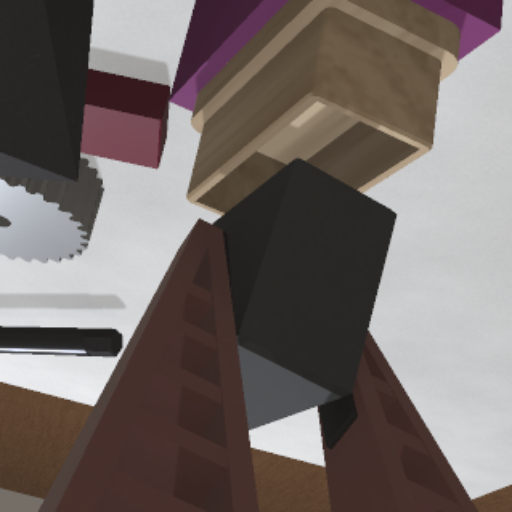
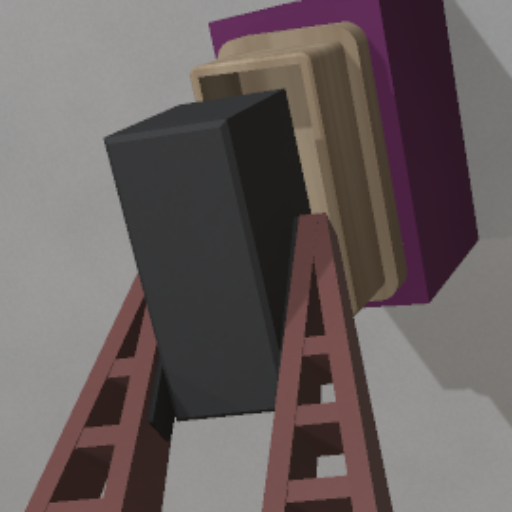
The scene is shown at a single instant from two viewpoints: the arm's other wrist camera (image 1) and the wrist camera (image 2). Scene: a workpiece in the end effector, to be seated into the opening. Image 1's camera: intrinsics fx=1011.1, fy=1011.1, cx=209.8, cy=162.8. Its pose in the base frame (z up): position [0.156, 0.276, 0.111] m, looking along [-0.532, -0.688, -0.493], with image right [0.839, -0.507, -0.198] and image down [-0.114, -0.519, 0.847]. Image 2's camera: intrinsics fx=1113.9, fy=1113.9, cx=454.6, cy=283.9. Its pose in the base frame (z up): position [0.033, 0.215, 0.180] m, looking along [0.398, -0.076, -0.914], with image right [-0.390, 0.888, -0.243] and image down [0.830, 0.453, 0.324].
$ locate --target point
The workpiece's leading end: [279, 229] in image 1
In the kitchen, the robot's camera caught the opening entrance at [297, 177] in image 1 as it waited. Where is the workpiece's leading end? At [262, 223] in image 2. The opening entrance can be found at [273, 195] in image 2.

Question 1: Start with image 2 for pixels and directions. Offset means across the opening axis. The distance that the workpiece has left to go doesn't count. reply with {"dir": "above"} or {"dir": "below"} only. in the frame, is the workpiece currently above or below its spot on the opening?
{"dir": "below"}
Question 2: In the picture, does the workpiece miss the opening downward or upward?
It misses downward in the picture.
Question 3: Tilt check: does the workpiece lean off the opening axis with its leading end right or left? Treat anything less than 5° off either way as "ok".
Left
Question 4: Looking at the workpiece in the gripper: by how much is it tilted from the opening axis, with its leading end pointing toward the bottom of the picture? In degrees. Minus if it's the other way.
+1
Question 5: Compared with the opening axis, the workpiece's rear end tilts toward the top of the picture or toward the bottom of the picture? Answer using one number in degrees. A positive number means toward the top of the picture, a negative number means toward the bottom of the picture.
+1
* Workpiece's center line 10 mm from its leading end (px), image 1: [257, 297]
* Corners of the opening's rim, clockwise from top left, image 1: [195, 201], [317, 101], [420, 149], [282, 237]
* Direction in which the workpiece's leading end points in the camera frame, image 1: [0.30, -0.80, 0.52]
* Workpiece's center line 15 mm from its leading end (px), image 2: [224, 256]
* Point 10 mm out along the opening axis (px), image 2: [243, 215]
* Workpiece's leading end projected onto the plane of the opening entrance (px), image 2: [289, 204]
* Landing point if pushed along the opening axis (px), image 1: [291, 167]
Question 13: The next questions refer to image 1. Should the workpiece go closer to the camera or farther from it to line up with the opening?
Farther
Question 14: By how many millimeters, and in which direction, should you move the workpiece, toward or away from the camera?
2.2 mm away from the camera
